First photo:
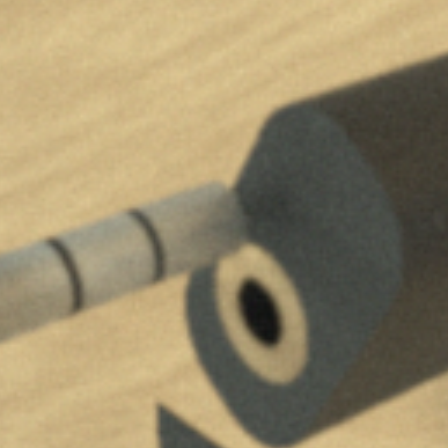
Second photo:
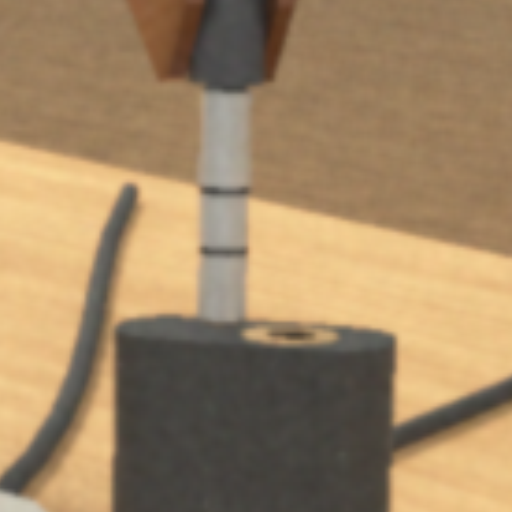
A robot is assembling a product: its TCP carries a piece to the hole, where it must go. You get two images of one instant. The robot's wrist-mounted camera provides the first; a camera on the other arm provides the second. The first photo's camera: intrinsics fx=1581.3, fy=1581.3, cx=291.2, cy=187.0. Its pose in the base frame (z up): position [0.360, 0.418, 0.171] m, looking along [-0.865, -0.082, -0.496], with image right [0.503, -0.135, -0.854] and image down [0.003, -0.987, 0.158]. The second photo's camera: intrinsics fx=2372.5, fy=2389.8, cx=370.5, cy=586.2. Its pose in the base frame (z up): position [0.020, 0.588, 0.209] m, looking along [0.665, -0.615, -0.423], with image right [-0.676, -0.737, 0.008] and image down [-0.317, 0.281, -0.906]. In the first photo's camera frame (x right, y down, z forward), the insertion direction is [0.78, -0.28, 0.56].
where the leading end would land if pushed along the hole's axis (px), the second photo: (221, 338)
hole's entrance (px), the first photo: (260, 313)

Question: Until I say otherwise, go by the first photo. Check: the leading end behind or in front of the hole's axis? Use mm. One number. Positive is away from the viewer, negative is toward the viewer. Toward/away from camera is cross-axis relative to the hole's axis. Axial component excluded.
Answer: -4.7

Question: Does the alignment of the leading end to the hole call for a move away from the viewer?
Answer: yes
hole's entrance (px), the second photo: (290, 335)
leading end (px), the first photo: (233, 213)
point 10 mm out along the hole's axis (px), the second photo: (292, 257)
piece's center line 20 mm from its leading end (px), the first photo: (21, 290)

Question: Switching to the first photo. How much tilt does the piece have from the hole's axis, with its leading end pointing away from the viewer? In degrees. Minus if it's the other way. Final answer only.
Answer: 0
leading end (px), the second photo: (221, 324)
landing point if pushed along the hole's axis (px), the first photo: (251, 207)
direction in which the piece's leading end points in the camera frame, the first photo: [0.78, -0.28, 0.56]

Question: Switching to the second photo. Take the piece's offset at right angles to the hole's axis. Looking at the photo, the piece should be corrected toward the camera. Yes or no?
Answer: No

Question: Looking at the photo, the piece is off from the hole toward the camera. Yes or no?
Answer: Yes
